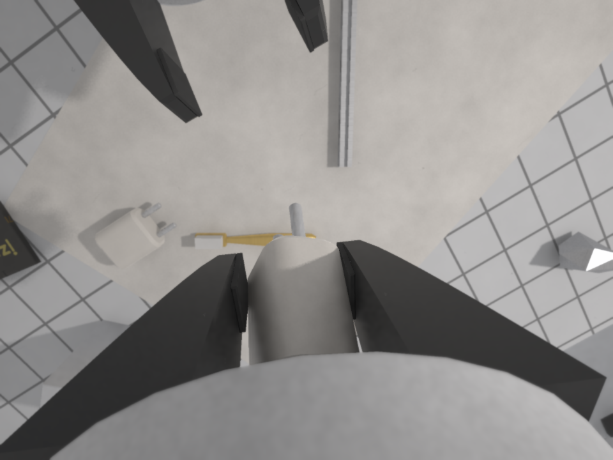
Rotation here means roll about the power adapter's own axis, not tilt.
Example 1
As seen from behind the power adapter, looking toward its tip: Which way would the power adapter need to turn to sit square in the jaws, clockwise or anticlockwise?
Anticlockwise
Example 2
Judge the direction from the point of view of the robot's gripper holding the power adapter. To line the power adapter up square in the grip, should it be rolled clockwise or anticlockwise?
Anticlockwise
